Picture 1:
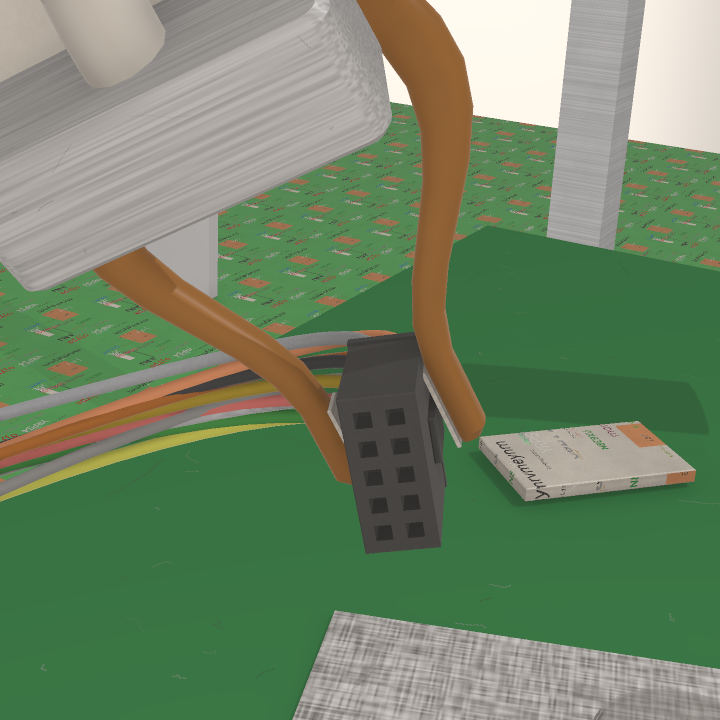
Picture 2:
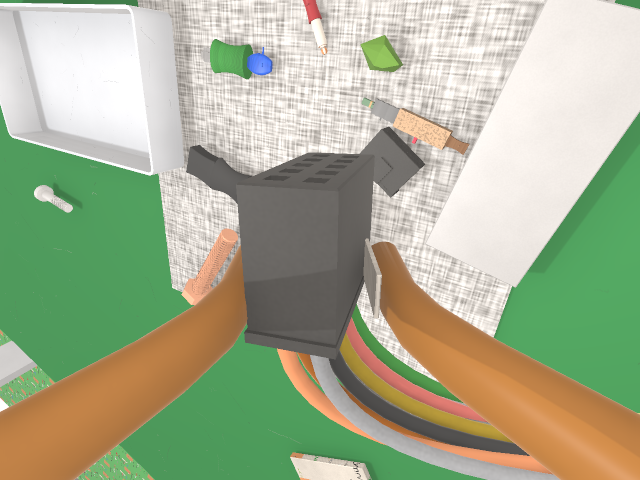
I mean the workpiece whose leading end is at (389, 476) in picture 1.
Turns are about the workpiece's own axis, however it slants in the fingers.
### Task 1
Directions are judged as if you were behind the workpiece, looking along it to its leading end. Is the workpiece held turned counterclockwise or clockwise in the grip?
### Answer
counterclockwise
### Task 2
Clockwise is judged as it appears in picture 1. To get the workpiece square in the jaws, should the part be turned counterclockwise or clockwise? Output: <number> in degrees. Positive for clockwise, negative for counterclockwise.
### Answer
-16
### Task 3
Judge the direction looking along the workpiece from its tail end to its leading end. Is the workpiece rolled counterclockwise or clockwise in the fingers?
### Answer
counterclockwise
